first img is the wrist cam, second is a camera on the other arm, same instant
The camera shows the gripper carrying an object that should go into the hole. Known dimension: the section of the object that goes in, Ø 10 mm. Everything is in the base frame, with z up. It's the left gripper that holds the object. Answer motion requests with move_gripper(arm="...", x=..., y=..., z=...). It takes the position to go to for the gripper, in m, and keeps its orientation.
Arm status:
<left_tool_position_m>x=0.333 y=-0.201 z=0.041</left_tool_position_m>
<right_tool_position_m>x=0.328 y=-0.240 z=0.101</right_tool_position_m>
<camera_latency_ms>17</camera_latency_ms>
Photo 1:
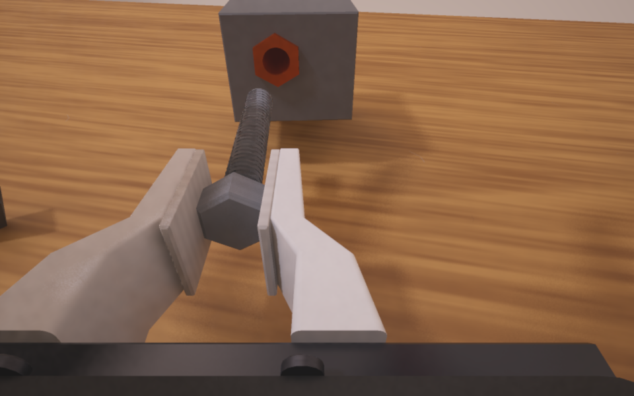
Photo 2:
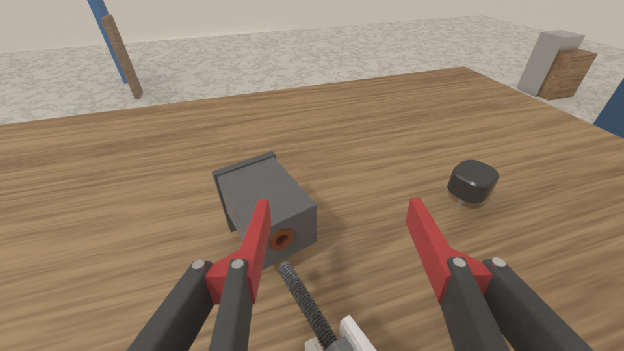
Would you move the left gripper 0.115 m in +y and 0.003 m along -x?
move_gripper(arm="left", x=0.330, y=-0.086, z=0.041)
